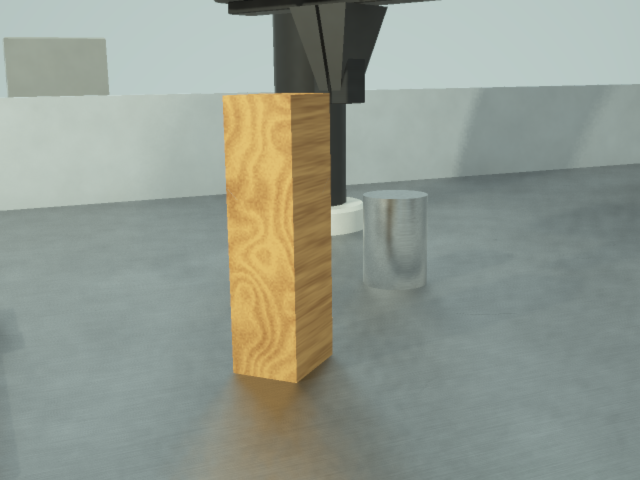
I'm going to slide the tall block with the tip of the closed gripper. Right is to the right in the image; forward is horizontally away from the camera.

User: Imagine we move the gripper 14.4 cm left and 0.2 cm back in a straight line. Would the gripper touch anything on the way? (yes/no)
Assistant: no
